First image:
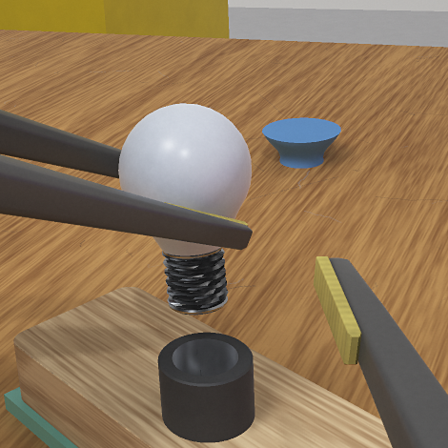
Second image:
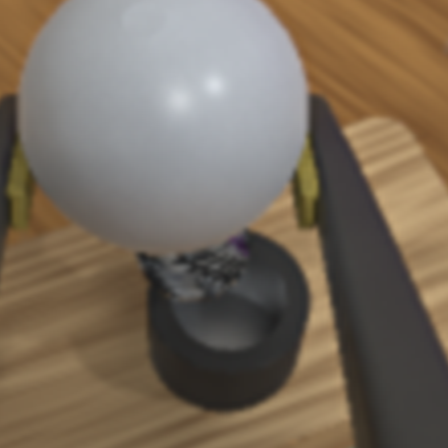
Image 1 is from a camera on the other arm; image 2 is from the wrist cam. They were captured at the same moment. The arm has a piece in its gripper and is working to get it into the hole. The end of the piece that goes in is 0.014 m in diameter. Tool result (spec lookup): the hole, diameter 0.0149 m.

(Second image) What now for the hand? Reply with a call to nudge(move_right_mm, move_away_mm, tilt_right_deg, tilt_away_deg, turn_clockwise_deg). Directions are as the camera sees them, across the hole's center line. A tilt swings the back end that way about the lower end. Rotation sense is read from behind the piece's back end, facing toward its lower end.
nudge(4.8, -0.3, 7, 1, 0)
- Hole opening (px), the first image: x=205, y=356
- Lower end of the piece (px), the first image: x=198, y=303
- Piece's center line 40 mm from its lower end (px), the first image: x=180, y=130
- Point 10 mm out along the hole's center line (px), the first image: x=203, y=317
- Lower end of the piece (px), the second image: x=194, y=252
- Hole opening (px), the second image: x=229, y=296
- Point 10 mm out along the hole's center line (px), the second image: x=233, y=261
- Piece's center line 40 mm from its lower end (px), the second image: x=151, y=56
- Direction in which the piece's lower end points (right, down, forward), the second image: [0.12, 0.66, 0.74]
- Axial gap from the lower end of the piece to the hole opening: 11.0 mm
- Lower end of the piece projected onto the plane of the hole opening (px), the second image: x=192, y=292
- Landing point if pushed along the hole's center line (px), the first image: x=200, y=345
